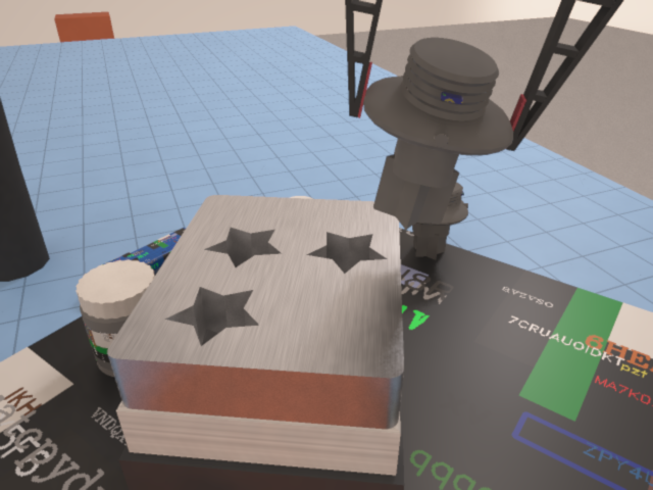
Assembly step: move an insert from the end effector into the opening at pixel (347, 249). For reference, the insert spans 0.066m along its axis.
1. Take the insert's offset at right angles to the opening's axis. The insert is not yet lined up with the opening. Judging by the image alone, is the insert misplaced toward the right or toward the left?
Toward the right
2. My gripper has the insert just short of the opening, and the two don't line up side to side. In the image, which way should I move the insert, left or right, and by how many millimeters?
Left, 25 mm
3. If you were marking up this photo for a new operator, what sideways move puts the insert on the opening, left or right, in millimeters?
Left, 25 mm
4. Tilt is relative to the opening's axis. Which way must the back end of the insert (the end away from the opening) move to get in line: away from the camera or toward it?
Away from the camera
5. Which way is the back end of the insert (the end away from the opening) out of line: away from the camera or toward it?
Toward it
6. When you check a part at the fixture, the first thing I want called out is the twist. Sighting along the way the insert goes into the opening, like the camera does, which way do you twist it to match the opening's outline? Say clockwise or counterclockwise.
counterclockwise
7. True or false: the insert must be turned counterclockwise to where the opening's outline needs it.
True
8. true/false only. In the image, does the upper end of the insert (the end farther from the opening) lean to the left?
false
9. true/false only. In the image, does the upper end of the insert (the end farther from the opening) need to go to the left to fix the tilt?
true
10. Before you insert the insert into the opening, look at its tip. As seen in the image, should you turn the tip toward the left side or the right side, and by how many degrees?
The right side, 10 degrees
